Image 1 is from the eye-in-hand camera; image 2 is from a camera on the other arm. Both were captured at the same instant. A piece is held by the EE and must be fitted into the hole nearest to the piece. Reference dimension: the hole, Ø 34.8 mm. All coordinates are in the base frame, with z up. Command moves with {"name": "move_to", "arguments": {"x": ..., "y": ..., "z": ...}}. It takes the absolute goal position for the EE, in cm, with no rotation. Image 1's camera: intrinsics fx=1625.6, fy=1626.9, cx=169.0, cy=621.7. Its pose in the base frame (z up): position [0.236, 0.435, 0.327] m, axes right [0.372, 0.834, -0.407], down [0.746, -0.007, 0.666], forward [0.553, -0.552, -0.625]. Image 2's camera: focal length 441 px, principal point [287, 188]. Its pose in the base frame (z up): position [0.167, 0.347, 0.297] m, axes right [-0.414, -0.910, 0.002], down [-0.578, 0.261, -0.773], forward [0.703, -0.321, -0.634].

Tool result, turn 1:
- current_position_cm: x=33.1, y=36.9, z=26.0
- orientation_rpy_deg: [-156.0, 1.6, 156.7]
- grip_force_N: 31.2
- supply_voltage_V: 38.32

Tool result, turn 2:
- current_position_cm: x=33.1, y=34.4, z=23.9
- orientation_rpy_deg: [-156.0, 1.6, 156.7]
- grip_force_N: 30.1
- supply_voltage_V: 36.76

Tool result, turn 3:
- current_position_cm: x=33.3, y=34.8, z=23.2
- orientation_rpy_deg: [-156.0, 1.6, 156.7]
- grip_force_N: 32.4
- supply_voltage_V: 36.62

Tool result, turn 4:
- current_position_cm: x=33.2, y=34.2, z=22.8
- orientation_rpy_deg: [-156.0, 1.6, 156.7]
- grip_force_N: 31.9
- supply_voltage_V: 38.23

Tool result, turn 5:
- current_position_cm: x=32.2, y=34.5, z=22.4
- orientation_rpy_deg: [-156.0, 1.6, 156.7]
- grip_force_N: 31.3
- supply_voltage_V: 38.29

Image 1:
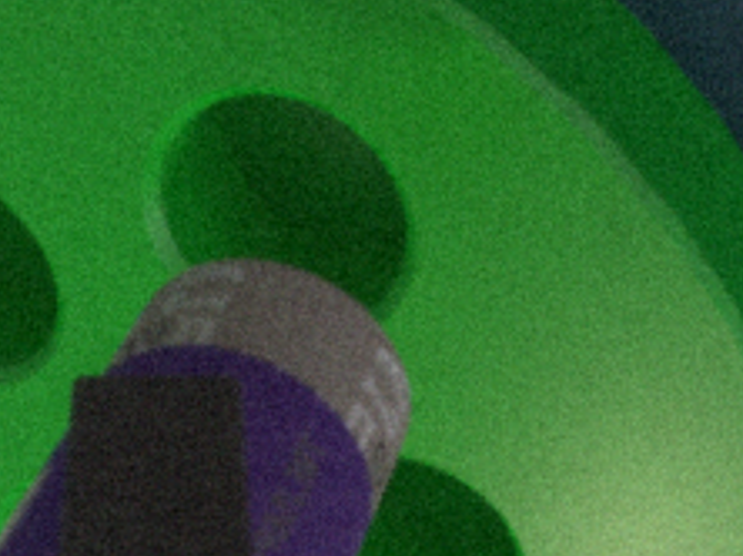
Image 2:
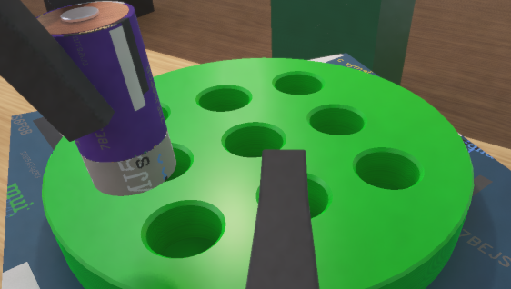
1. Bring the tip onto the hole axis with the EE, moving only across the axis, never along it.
{"name": "move_to", "arguments": {"x": 32.1, "y": 33.1, "z": 22.4}}
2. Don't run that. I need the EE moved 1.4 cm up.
{"name": "move_to", "arguments": {"x": 32.2, "y": 34.5, "z": 23.8}}
